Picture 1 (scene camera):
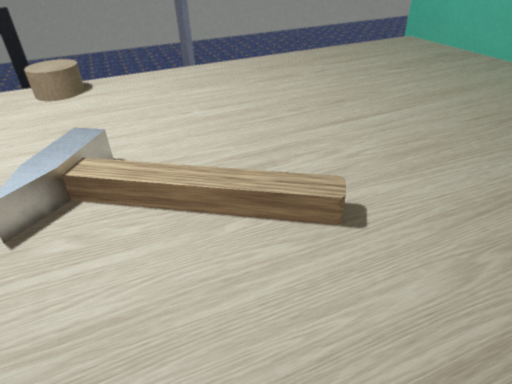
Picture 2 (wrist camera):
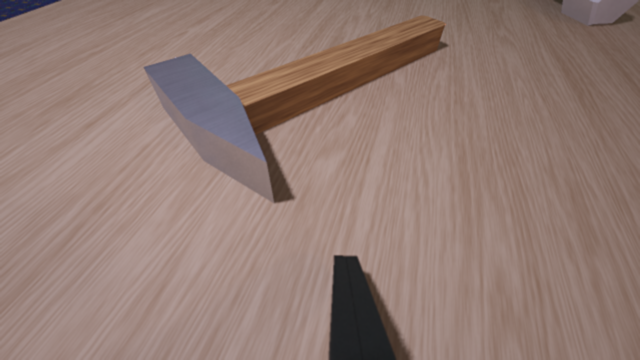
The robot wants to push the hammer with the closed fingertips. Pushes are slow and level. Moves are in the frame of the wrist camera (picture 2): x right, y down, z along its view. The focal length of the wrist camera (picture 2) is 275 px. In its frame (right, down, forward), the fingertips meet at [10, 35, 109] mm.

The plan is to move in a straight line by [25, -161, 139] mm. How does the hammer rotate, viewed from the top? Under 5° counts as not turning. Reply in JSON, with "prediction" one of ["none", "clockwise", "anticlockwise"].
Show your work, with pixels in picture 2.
The push goes from [344, 269] to [358, 40].
In picture 2, it goes mostly up.
The center of mass is at [225, 107]. Projected to the push's height, it's at [227, 112].
The push's line passes right of the center of mass.
Pushing up, right of the center of mass, turns it counterclockwise.
Answer: {"prediction": "anticlockwise"}
